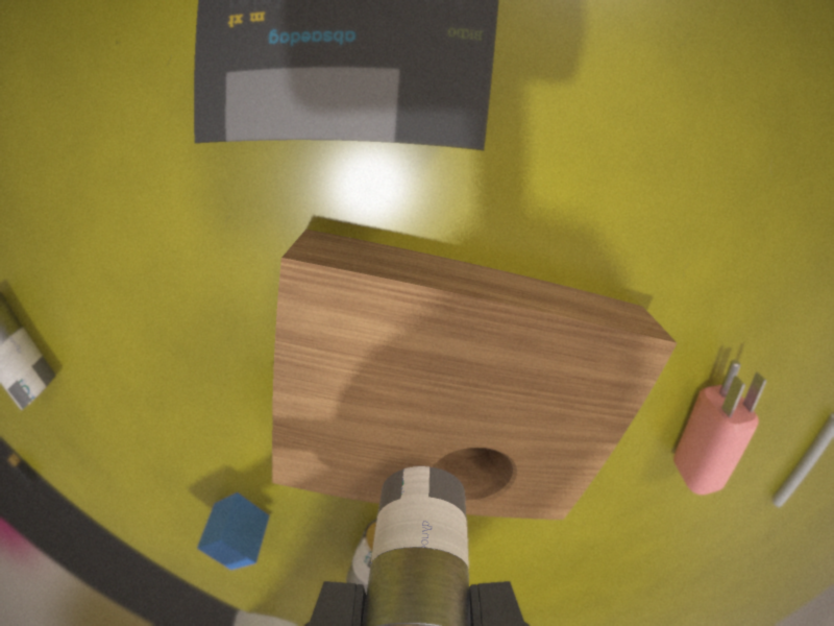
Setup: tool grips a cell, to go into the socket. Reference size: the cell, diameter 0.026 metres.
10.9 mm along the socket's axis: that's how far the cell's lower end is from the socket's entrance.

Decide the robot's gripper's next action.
Tilt the cell's back end 2° to the right and 3° further from the camera, pivoting on its leading end. Shift the cell 16.1 mm to the right and 7.6 mm further from the camera. Then push it straight in.
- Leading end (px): [423, 493]
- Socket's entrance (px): [471, 478]
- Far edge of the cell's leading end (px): [426, 518]
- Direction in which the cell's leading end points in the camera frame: [0.05, -0.42, 0.91]
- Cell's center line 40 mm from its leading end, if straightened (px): [424, 611]
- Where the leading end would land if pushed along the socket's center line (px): [422, 468]
